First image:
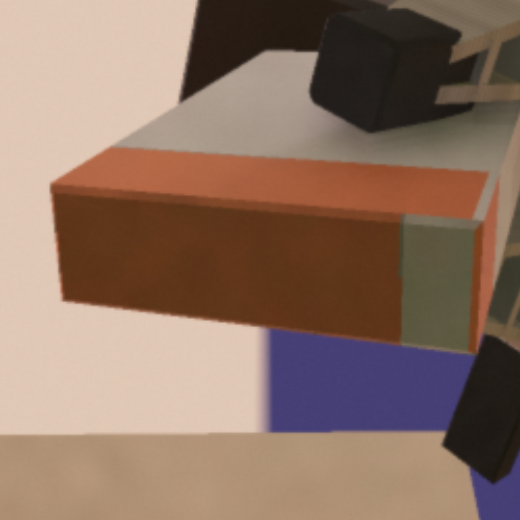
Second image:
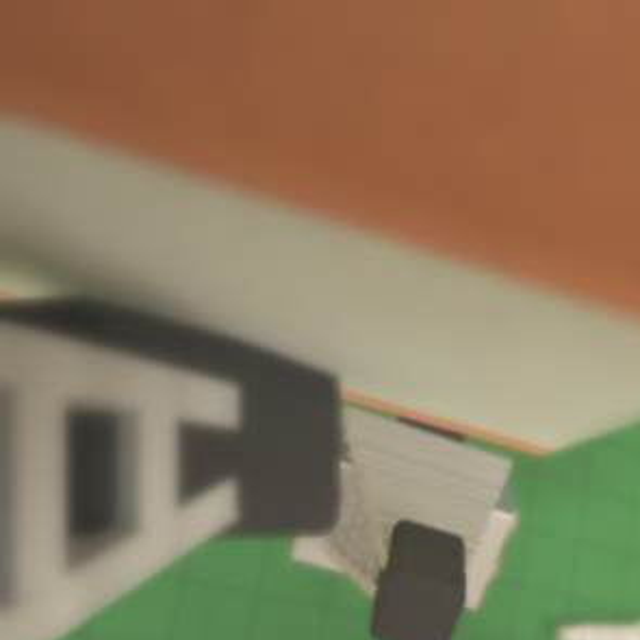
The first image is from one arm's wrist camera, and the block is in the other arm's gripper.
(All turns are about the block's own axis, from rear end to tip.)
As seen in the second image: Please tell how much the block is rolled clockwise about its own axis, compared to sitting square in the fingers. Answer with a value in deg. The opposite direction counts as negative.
15.1
